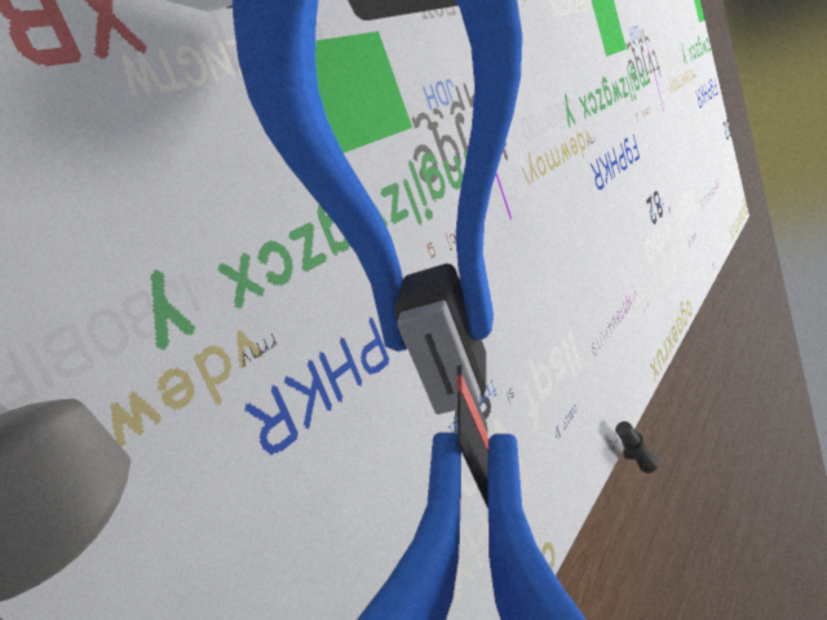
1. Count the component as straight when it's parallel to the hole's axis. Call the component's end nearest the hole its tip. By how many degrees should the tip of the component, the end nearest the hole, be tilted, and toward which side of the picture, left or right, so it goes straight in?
2° to the right
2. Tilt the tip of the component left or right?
Right
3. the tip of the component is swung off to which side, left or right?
left
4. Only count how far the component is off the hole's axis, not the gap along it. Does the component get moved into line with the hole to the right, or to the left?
left
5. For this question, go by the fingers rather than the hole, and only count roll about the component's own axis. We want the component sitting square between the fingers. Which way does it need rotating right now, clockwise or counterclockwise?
It needs rotating clockwise, by 20°.
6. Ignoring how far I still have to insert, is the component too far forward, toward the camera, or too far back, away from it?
It's too far back.
